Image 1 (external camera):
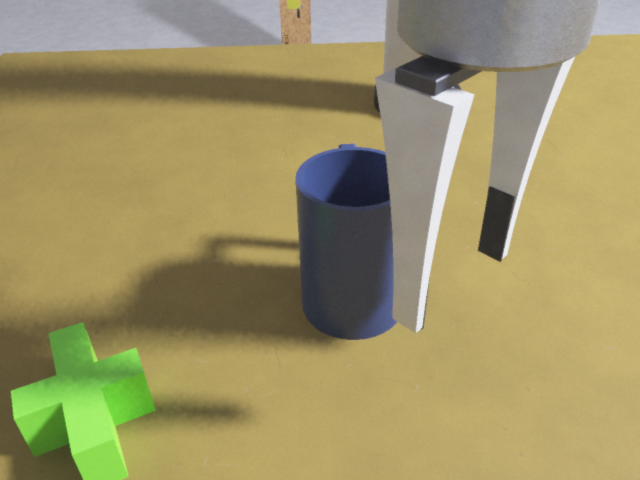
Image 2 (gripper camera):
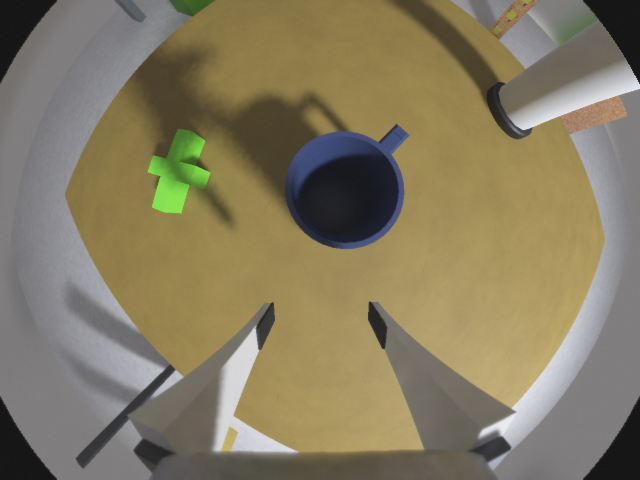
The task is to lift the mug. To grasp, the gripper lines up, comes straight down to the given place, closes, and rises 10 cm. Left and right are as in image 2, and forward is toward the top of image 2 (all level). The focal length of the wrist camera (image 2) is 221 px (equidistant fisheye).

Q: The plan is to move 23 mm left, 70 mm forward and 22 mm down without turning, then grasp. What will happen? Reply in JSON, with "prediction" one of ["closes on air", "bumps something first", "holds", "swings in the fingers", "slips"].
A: {"prediction": "holds"}

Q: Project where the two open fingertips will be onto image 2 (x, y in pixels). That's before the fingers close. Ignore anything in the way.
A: [249, 214] and [335, 212]

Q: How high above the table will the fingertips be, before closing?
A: 53 mm

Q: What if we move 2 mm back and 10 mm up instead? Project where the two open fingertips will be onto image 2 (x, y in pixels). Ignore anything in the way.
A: [271, 319] and [371, 318]

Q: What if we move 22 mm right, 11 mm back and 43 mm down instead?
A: [308, 304] and [380, 302]

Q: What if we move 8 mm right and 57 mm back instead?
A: [289, 373] and [372, 371]

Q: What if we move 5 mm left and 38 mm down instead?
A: [277, 295] and [354, 294]

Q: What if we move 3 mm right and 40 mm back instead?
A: [282, 357] and [368, 355]

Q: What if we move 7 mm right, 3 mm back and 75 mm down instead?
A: [295, 287] and [359, 286]

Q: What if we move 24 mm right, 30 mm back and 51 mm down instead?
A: [310, 319] and [379, 317]

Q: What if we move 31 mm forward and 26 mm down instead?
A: [279, 262] and [363, 261]
